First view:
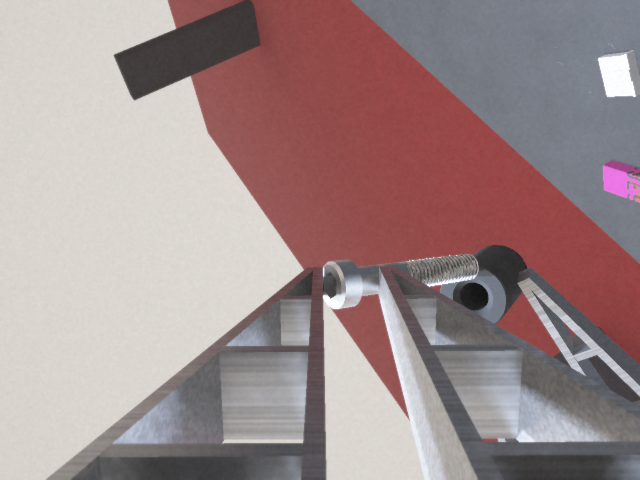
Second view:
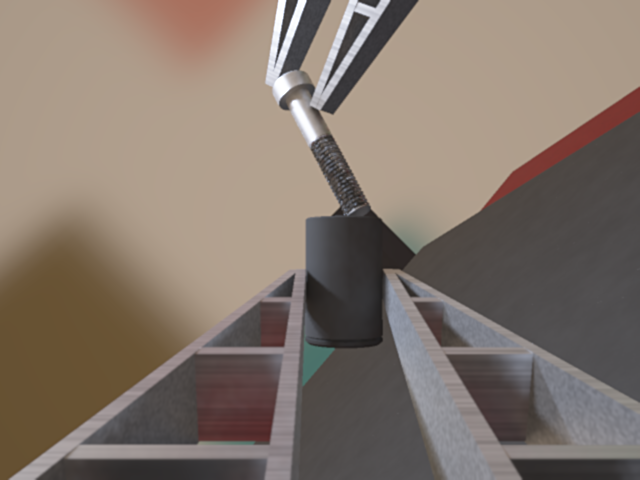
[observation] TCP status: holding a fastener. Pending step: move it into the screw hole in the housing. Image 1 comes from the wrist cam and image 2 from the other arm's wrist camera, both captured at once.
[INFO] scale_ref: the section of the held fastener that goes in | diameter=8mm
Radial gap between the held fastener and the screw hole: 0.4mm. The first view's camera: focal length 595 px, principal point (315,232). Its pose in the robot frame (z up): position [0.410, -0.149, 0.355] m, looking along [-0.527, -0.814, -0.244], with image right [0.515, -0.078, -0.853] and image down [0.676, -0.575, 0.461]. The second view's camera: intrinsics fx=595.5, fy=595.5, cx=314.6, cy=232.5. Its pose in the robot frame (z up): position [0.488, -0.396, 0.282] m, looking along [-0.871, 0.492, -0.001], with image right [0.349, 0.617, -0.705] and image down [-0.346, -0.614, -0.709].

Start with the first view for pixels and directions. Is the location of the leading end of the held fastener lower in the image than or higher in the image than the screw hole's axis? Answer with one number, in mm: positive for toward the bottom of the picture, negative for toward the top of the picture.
-10.1

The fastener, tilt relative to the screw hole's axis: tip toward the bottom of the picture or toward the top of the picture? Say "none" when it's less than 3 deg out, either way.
none

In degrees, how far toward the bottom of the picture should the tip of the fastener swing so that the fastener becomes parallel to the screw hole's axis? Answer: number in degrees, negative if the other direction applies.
-1

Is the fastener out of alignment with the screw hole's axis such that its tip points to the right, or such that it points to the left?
right

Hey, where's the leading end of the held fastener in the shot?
(470,266)

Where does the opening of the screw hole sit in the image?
(472,297)

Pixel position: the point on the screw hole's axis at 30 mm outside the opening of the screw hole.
(441,328)

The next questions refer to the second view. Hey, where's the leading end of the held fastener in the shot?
(359,213)

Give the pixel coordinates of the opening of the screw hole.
(343,218)

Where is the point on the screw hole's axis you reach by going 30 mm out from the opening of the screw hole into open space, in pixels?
(343,107)

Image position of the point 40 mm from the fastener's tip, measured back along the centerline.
(300,103)

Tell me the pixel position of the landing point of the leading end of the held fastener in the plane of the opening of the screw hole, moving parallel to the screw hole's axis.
(359,220)

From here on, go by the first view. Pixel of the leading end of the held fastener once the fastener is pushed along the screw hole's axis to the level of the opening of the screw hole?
(471,265)
